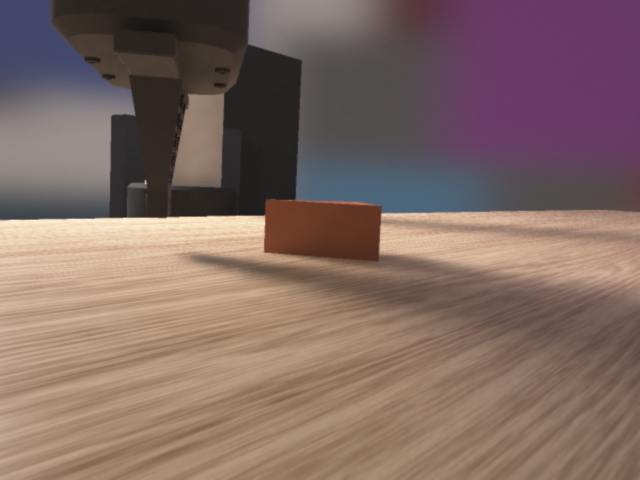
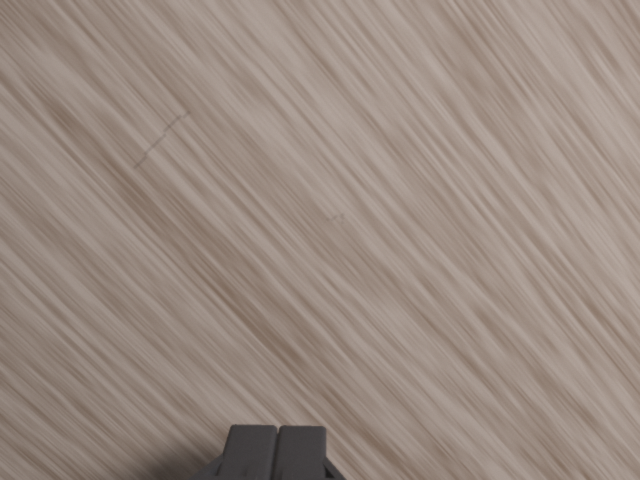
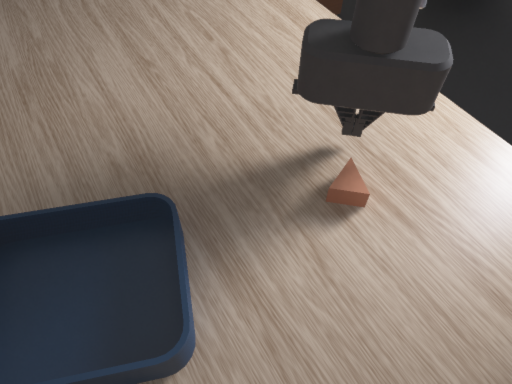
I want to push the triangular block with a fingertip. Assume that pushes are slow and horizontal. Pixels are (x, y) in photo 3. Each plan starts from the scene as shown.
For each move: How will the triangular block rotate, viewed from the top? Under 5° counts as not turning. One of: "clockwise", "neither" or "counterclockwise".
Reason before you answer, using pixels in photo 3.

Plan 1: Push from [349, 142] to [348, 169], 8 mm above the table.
Center of mass: [347, 186]
The line of the push goes through the center of mass.
That leaves almost no lever to turn it.
Answer: neither

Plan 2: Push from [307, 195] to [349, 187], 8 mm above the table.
Center of mass: [347, 186]
The line of the push goes through the center of mass.
The fingertip meets that side 47° from head-on, so it slides along it, and the force ends up right of the center of mass.
That turns it counterclockwise.
Answer: counterclockwise

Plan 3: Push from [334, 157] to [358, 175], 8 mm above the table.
Center of mass: [347, 186]
Looking along the push, its line passes 19 mm left of the center of mass.
Pushing on the left turns it clockwise.
Answer: clockwise

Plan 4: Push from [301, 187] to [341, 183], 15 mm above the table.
Center of mass: [347, 186]
The line of the push goes through the center of mass.
The fingertip meets that side 41° from head-on, so it slides along it, and the force ends up right of the center of mass.
That turns it counterclockwise.
Answer: counterclockwise

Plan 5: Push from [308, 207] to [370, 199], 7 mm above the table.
Center of mass: [347, 186]
Looking along the push, its line passes 15 mm right of the center of mass.
Pushing on the right turns it counterclockwise.
Answer: counterclockwise
